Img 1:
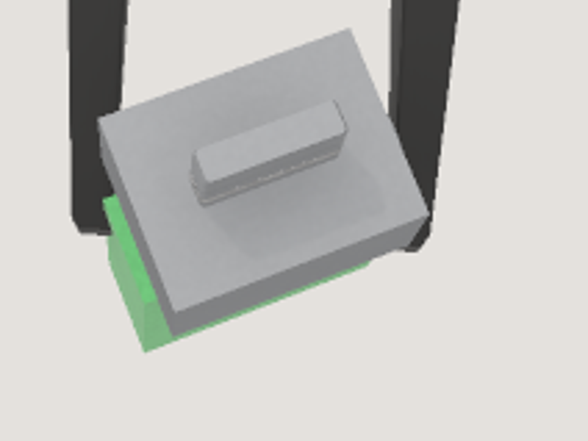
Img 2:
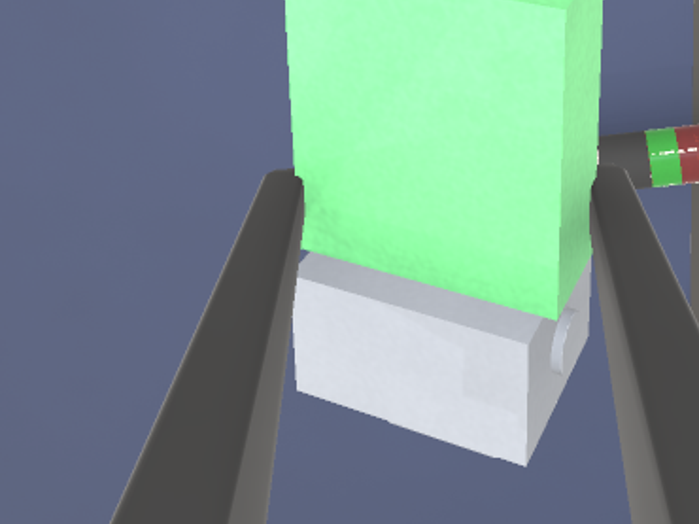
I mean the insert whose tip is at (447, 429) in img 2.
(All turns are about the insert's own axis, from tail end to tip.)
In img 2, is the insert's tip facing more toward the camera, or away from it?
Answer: away

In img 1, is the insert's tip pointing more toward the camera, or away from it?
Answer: toward

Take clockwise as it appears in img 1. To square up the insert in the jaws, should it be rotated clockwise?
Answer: yes

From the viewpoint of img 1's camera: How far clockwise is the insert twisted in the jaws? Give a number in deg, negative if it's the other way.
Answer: -24

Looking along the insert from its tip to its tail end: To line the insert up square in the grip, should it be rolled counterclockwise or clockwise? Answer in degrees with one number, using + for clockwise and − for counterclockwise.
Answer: 24
